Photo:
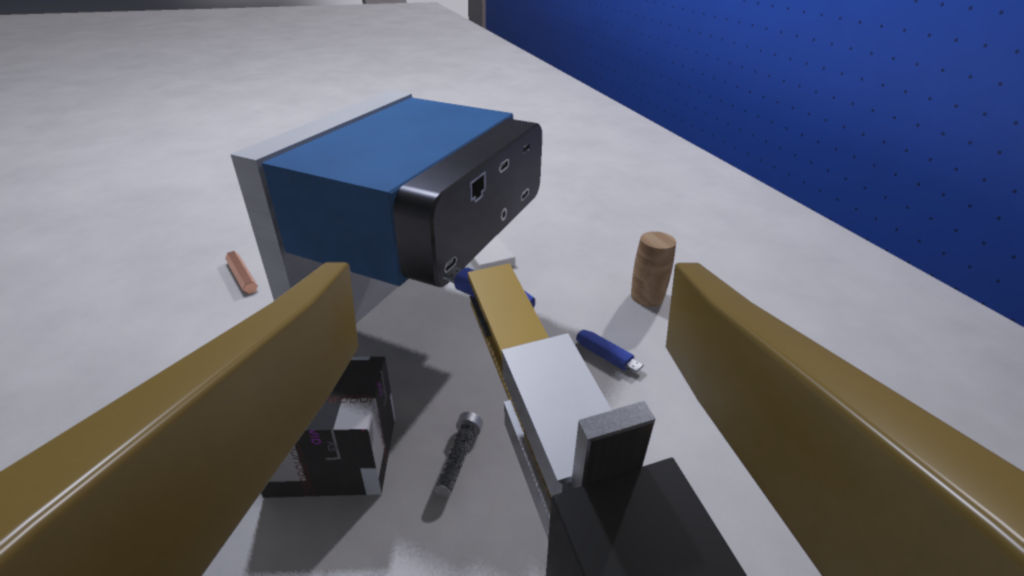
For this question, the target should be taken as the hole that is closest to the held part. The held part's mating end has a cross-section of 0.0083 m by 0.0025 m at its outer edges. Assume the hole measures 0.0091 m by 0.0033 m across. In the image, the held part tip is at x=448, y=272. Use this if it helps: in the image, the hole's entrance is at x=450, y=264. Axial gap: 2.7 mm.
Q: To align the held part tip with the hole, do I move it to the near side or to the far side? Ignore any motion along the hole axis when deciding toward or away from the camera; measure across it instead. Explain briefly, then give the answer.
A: Leading end at x=448, y=272, hole at x=450, y=264
Gap along the axis ≈ 2.7 mm
Pushed straight in, it lands at x=443, y=271
Its miss has a component of 5.2 px to the near side
Scale that way ≈ 1.05 px/mm
Offset = 5.2 / 1.05 = 5.0 mm
Answer: Far side

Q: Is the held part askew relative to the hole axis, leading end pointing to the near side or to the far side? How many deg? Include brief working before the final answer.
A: If it were straight, the held part would be seen about 63° from end-on
It's seen about 56° from end-on
Its rear end leans 63 - 56 = 7° to the near side, so its leading end points to the far side
Answer: 7° to the far side

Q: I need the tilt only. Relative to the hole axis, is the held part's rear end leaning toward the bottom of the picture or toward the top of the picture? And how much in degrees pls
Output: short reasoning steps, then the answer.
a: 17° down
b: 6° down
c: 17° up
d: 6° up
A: Leading end at x=448, y=272
10 mm back along its center line: x=466, y=280
If it were straight, that would be at x=469, y=278
The difference has a component of 2.3 px toward the bottom of the picture
At about 2.35 px/mm, that's 2.3 / 2.35 = 1.0 mm
Its rear end leans asin(1.0 / 10) = 6° that way, so its leading end points toward the top of the picture
Answer: b
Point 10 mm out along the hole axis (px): x=470, y=269
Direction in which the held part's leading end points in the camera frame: [-0.82, -0.33, 0.46]
